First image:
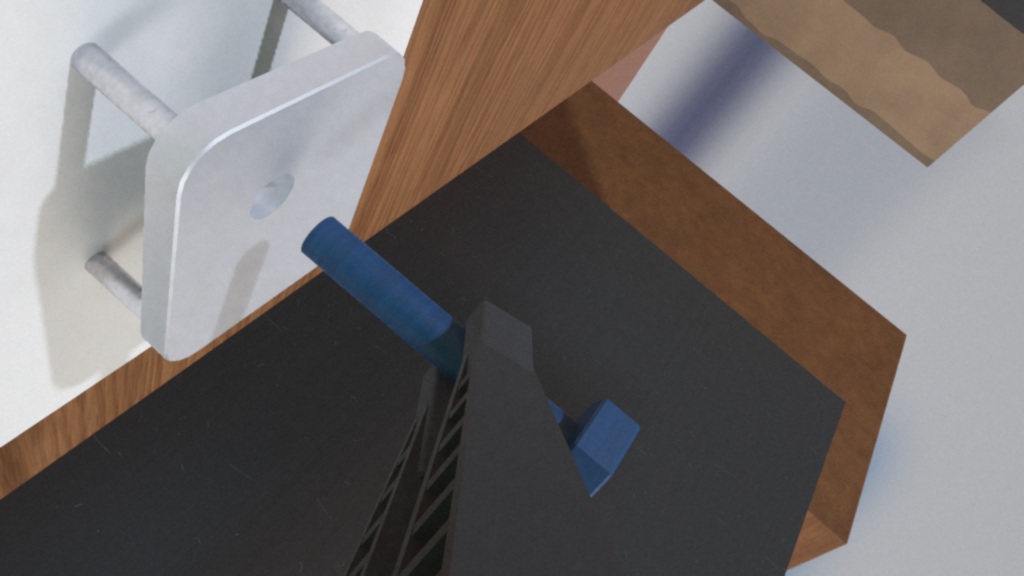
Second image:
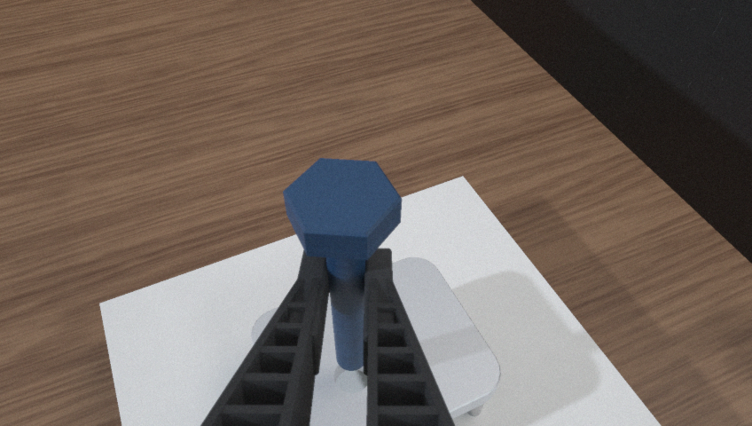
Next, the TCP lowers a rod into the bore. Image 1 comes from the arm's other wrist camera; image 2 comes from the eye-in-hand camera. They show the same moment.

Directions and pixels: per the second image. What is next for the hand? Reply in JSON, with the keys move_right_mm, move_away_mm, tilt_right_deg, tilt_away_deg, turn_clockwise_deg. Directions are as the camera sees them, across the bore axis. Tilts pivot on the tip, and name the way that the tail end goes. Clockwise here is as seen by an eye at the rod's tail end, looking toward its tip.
{"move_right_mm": -0.1, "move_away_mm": -0.6, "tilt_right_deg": 0, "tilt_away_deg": -1, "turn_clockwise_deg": 0}
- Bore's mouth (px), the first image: (272, 196)
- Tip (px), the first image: (318, 234)
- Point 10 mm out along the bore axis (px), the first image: (314, 233)
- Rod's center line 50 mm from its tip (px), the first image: (536, 420)
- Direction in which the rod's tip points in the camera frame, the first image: [-0.76, -0.64, 0.08]
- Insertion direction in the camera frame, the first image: [-0.76, -0.65, 0.10]
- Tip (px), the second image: (351, 356)
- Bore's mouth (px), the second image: (352, 375)
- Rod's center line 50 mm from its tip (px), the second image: (344, 239)
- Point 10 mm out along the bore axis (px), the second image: (351, 359)
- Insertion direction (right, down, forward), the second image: [0.00, 0.65, 0.76]
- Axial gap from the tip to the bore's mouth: 10 mm
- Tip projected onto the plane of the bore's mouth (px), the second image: (352, 373)
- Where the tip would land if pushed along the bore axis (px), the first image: (274, 196)
